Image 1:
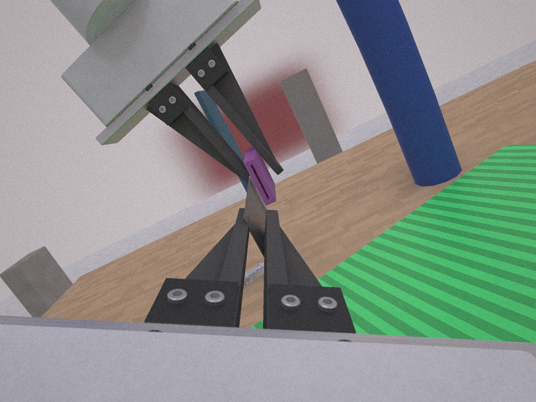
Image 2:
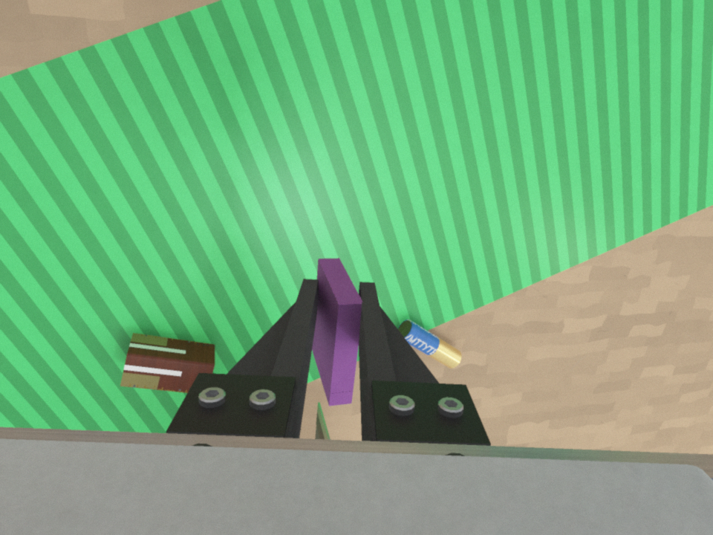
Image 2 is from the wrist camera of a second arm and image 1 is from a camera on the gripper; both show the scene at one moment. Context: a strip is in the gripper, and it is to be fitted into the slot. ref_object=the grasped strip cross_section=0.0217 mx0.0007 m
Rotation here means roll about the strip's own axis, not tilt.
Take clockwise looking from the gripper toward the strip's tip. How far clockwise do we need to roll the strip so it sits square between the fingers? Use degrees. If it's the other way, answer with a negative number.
+29
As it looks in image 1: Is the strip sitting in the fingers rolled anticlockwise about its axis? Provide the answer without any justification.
yes
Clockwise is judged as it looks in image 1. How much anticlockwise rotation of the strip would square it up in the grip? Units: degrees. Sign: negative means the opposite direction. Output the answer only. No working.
-29
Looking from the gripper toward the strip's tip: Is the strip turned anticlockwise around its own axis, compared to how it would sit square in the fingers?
yes
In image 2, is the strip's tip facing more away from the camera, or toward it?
toward
